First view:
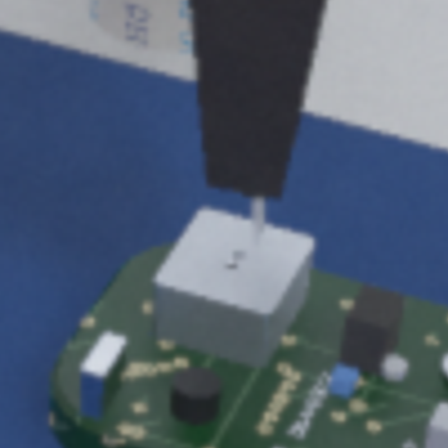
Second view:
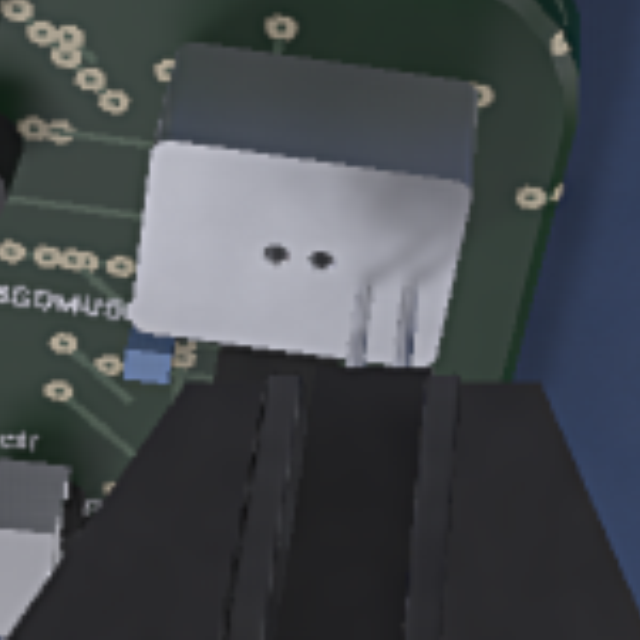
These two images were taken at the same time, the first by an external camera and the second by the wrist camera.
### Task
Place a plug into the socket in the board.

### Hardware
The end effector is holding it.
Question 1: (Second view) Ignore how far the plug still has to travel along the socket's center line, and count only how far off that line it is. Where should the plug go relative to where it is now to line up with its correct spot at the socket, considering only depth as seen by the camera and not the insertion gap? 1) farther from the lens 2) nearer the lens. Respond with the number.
2

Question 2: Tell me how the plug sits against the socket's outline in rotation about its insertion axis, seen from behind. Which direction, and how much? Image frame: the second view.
Counterclockwise, 11 degrees

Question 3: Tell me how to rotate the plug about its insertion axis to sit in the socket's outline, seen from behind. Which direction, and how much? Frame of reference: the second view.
Clockwise, 11 degrees

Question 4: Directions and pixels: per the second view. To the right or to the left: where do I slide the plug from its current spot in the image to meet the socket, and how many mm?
To the left, 5 mm

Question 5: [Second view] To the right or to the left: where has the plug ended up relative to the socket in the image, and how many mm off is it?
To the right, 5 mm

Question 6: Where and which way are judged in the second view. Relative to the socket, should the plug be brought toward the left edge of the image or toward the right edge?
It should be brought toward the left edge.

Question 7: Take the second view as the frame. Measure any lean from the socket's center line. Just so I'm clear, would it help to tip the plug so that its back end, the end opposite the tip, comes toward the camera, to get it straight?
No

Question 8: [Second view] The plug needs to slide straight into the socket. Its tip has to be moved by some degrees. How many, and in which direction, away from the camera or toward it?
3 degrees, toward the camera.
